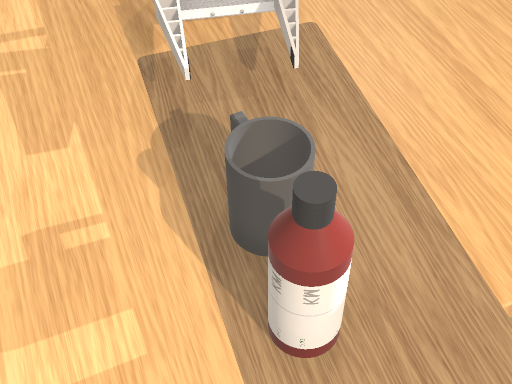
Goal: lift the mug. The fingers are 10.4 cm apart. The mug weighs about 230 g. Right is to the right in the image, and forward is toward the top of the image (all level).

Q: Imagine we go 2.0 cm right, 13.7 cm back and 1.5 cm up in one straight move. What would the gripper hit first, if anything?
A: Nothing
